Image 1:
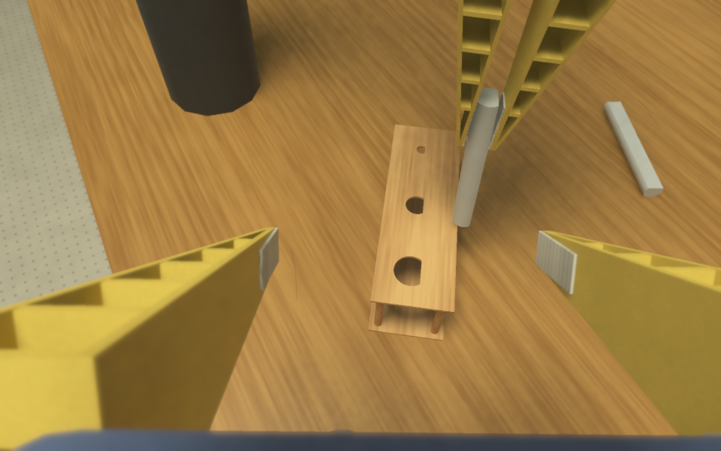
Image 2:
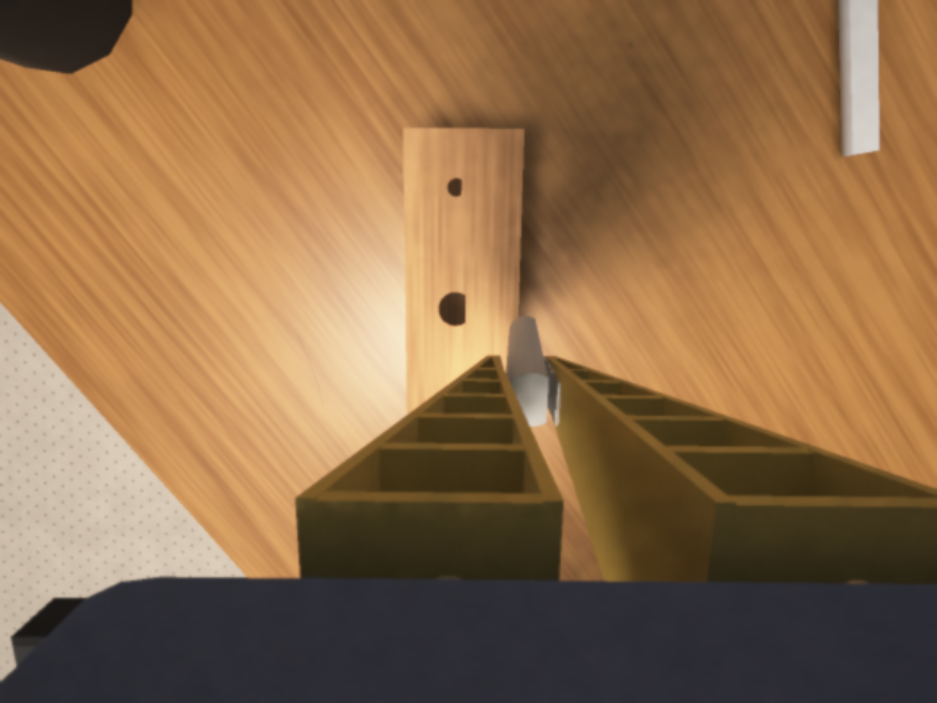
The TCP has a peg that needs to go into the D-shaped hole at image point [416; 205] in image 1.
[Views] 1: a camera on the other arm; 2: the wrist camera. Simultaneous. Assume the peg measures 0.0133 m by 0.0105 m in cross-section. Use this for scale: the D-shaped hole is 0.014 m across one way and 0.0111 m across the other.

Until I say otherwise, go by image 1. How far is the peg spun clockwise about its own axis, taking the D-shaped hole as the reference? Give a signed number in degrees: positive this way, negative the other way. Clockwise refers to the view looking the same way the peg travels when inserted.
0.0

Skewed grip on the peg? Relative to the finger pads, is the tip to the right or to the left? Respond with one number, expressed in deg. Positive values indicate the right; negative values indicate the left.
4.9

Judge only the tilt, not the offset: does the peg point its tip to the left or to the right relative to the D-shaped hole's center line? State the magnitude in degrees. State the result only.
right, 3.2°

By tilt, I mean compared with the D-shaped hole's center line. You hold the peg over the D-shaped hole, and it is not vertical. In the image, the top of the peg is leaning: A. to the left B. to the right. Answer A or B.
A

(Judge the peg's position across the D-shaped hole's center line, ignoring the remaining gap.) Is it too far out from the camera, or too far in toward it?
Too far in toward the camera, 4.1 mm.

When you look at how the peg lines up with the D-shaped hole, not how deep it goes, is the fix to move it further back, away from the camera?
Yes
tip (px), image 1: (463, 218)
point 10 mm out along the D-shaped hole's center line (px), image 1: (418, 195)
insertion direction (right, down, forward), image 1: [-0.02, 0.57, 0.82]
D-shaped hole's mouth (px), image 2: (455, 309)
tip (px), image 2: (525, 332)
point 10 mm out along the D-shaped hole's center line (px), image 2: (454, 312)
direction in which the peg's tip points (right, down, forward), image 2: [0.08, -0.21, 0.97]
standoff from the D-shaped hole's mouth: 3.5 mm
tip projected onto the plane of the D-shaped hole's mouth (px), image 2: (524, 330)
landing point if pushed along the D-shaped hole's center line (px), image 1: (462, 221)

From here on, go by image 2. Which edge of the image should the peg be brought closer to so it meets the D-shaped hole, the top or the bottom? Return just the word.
top

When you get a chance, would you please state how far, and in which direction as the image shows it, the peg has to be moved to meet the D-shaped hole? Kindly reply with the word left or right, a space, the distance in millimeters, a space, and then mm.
left 28.3 mm

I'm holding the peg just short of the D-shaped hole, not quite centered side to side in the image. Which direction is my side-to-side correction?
Leftward.
